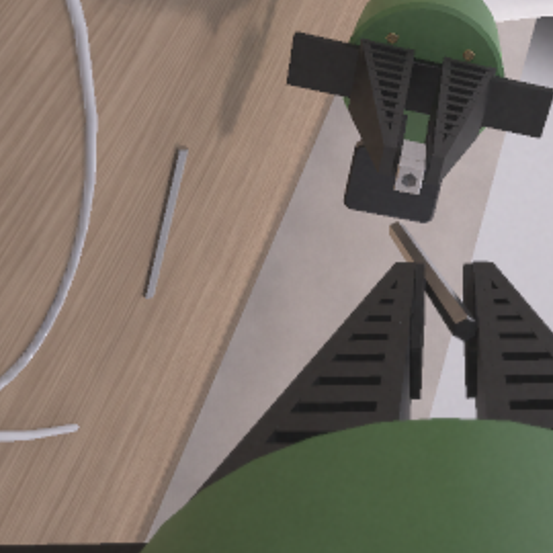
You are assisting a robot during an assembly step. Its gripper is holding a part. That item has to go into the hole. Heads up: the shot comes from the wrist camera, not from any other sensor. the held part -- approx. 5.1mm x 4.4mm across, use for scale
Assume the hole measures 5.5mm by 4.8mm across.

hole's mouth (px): (409, 180)
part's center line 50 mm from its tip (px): (431, 279)
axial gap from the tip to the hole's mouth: 34.0 mm
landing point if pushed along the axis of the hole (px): (403, 179)
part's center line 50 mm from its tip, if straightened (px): (381, 340)
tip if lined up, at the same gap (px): (403, 230)

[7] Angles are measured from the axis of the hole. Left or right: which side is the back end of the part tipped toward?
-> Right

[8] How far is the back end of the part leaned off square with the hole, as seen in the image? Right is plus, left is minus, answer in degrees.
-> 11°

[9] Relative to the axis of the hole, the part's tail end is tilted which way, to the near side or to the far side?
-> near side

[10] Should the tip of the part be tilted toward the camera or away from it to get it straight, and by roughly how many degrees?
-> Toward the camera, 17°

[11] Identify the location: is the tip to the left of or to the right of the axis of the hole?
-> left

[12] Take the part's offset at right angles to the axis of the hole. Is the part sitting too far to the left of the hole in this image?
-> Yes

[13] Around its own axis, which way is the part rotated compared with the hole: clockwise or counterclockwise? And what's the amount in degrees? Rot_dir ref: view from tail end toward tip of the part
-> Hard to tell from this view: somewhere between 7° clockwise and 29° counterclockwise. A closer look or another angle would help.
